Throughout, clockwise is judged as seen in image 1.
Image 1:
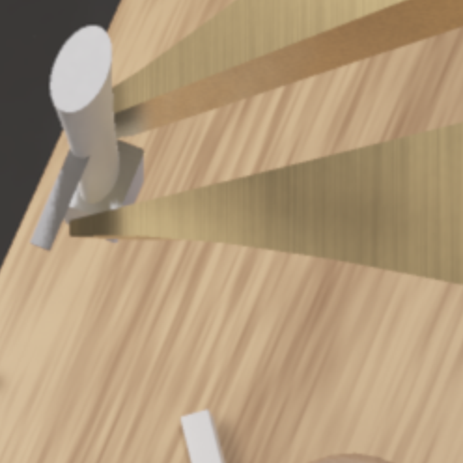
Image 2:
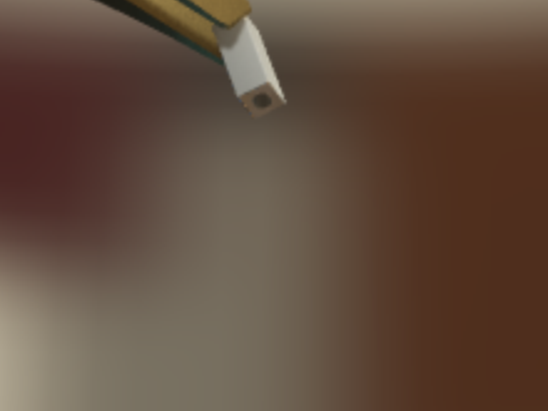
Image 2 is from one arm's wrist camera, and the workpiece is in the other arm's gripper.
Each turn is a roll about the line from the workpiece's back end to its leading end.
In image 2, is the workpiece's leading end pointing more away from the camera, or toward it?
Toward

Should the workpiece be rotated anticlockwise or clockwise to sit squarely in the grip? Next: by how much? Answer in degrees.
Anticlockwise, 23°
